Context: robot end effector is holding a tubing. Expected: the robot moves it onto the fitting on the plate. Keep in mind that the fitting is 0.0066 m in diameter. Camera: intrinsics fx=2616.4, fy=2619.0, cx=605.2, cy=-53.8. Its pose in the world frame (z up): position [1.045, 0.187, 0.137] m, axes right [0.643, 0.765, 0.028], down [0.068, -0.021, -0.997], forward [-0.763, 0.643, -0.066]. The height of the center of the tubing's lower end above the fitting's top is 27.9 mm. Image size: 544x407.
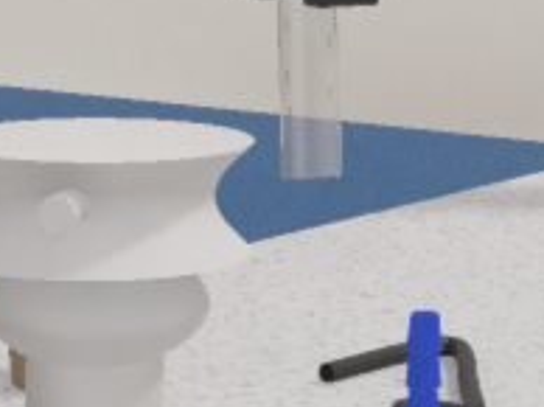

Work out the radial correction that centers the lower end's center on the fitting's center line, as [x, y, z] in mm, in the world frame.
[-6.8, 29.4, 0.0]
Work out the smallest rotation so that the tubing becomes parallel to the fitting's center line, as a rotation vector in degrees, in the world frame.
[0, 5, 0]
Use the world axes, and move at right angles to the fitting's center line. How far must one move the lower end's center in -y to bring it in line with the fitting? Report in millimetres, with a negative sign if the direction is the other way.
-29.4
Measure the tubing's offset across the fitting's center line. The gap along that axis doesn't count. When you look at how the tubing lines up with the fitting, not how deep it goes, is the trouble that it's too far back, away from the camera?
No
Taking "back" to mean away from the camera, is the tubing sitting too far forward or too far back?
too far forward
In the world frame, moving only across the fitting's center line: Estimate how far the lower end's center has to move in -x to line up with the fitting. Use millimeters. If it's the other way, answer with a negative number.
6.8
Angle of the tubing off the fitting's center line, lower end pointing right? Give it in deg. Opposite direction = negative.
3
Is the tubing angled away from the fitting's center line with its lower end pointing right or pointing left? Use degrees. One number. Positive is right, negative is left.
3
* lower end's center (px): [311, 176]
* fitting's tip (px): [424, 313]
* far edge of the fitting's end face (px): [424, 310]
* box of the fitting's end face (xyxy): [410, 310, 439, 316]
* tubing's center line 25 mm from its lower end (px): [307, 28]
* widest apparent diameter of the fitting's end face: 29 px
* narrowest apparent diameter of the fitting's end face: 6 px
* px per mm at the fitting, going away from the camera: 1.2
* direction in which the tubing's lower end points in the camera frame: [0.03, 1.00, 0.01]
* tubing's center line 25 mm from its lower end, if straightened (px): [314, 28]
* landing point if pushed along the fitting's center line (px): [308, 339]
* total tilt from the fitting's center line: 5°
